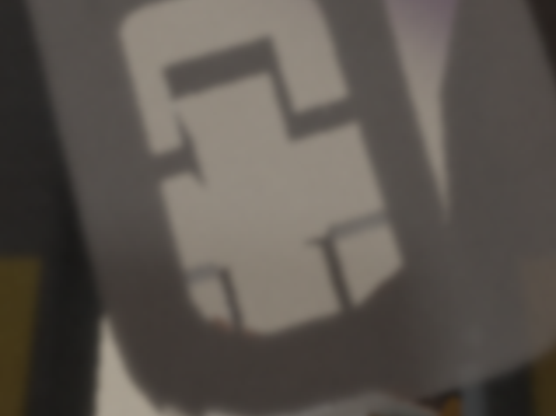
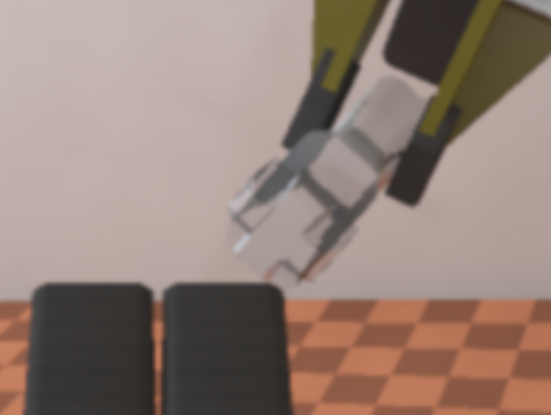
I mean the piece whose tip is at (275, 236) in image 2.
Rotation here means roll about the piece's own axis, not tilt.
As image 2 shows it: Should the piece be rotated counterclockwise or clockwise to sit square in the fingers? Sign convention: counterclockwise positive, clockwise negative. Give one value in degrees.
17
